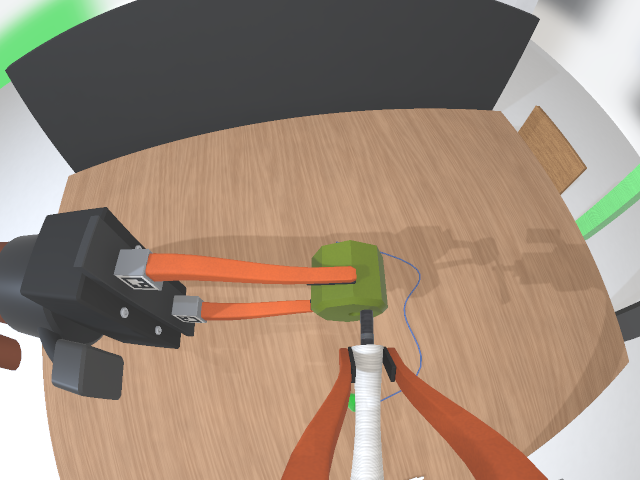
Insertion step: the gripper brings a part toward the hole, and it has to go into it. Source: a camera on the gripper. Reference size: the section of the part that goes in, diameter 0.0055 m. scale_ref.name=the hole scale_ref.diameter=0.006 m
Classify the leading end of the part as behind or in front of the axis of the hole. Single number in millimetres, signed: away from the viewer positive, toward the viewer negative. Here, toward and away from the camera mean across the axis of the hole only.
-12.9

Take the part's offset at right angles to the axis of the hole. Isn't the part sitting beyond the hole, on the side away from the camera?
No

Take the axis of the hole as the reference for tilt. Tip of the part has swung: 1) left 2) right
2

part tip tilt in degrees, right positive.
2

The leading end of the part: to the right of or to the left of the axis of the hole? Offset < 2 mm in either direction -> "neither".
Right
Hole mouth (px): (354, 314)
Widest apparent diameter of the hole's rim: 13 px
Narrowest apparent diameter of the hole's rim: 3 px
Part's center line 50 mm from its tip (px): (367, 430)
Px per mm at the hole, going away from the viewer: 0.6
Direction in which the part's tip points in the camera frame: [0.01, -0.88, 0.47]
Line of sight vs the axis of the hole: 75 deg
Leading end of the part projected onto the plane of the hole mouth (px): (366, 305)
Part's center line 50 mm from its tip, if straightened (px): (372, 430)
